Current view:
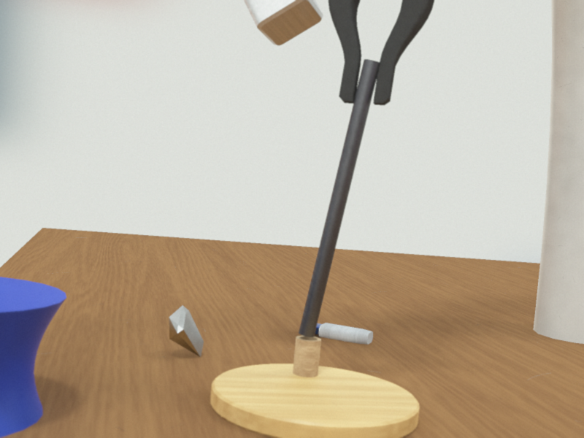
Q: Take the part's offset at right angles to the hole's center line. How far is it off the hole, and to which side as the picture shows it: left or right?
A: 1.2 mm to the left
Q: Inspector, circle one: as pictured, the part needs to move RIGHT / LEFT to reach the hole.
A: Right
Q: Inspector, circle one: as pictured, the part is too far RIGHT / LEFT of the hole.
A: Left
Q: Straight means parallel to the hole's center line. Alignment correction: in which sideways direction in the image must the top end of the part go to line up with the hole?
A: Left
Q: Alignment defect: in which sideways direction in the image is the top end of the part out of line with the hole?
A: Right
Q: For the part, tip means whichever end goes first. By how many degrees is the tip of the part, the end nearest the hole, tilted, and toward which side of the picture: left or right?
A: 8° to the left
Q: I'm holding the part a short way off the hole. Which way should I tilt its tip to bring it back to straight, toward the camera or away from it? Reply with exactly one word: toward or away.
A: toward
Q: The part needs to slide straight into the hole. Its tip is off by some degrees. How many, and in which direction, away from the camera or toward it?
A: 3 degrees, away from the camera.
